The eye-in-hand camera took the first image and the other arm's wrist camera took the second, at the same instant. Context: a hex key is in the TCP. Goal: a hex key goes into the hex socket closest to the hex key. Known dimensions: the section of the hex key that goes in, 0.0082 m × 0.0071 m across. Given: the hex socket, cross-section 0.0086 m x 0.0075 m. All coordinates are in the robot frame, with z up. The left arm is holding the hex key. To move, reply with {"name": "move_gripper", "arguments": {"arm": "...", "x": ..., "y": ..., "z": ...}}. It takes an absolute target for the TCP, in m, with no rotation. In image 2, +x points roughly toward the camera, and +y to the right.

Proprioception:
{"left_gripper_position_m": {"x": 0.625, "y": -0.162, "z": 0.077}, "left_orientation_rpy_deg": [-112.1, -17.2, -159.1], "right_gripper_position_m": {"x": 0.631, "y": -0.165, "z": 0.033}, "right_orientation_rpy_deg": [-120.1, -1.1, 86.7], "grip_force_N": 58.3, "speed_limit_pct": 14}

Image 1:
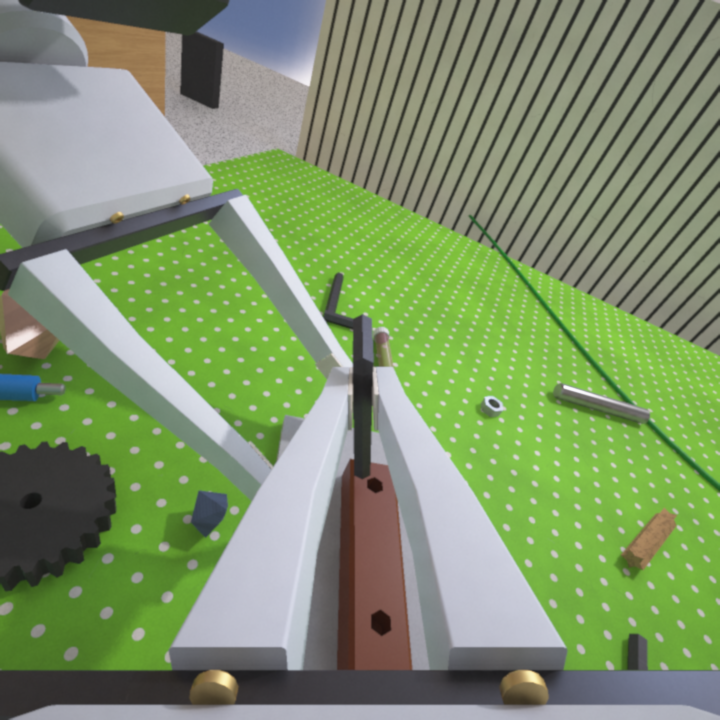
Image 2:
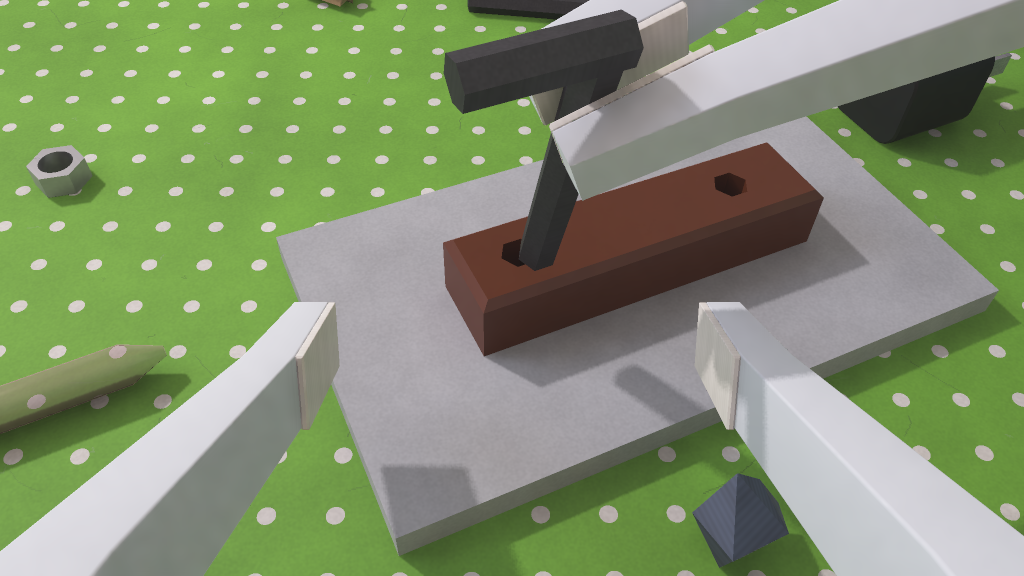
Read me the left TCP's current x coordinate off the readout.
0.625 m
